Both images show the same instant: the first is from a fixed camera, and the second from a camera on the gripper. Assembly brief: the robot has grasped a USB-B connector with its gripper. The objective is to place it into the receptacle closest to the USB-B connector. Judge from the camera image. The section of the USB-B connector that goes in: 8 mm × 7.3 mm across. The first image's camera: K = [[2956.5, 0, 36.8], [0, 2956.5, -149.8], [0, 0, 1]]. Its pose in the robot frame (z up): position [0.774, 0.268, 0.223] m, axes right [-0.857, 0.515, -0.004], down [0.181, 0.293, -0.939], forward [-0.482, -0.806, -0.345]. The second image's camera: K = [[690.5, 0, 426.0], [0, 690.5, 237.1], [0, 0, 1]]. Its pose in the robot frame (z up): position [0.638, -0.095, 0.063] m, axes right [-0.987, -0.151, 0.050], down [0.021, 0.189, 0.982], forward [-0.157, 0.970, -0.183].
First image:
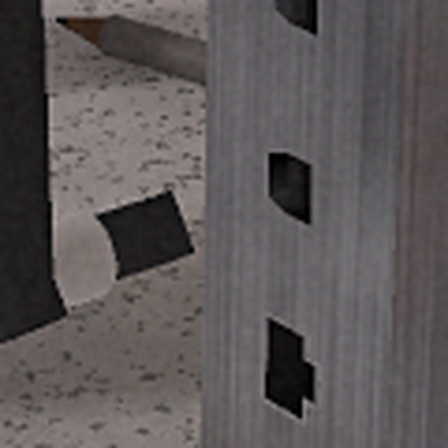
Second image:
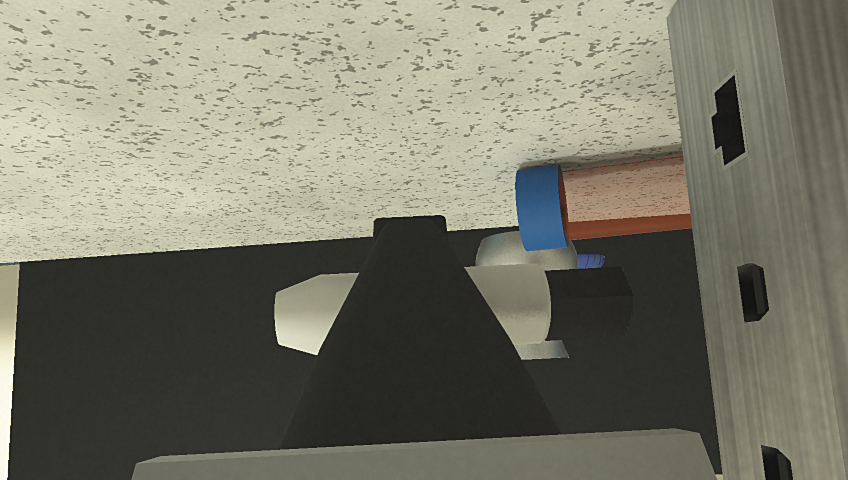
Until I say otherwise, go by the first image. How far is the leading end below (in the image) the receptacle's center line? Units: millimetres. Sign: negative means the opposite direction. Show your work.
Leading end at [169, 227], receptacle at [290, 185]
Gap along the axis ≈ 19.4 mm
Pushed straight in, it lands at [285, 182]
Its miss has a component of 4.5 px up in the image
Scale that way ≈ 8.0 px/mm
Offset = 4.5 / 8.0 = 0.6 mm
Answer: -0.6
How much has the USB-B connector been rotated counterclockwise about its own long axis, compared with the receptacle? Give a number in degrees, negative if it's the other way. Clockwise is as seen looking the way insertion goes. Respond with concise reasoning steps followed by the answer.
Across its leading end, its midline runs from [158, 196] to [181, 258]
Matched to the receptacle, that would run from [170, 198] to [169, 257]
So it's rolled about 36° counterclockwise
Answer: 36
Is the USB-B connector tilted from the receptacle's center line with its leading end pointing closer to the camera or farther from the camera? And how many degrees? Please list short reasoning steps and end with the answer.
If it were straight, the USB-B connector would be seen about 54° from end-on
It's seen about 56° from end-on
Its rear end leans 56 - 54 = 2° farther from the camera, so its leading end points closer to the camera
Answer: 2° closer
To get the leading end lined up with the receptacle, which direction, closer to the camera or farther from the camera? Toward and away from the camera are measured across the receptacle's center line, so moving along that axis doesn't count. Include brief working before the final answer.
The first image: leading end at [169, 227], receptacle at [290, 185]
The second image: leading end at [623, 298], receptacle at [752, 291]
Let g be the gap along the axis, d the offset away from the first image's camera, and s the offset downward in the first image
s ≈ -0.6 mm
In the first image it looks 15.6 mm out along the axis: 0.78 g + 0.62 d = 15.6
In the second image it looks 16.9 mm out along the axis: 0.9 g - 0.34 d + 0.28 s = 16.9
Solving: g = 19.3 mm, d = 0.9 mm
Answer: closer
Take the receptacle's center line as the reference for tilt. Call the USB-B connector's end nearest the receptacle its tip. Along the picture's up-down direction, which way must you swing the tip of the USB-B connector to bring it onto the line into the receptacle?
Upward
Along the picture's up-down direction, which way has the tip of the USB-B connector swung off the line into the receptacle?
Downward
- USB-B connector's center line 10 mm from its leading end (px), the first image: [104, 249]
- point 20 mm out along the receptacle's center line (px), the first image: [170, 232]
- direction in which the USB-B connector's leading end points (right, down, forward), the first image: [0.82, -0.19, 0.55]
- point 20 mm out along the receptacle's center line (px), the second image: [616, 298]
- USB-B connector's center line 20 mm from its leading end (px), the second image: [485, 306]
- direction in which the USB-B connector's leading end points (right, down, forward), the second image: [1.00, -0.05, 0.09]
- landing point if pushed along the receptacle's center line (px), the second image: [756, 291]
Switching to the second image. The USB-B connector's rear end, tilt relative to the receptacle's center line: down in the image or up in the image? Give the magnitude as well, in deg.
1° down
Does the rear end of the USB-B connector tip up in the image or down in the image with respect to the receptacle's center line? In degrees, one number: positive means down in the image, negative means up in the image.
1
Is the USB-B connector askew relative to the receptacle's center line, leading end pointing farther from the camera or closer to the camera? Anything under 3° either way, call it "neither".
farther
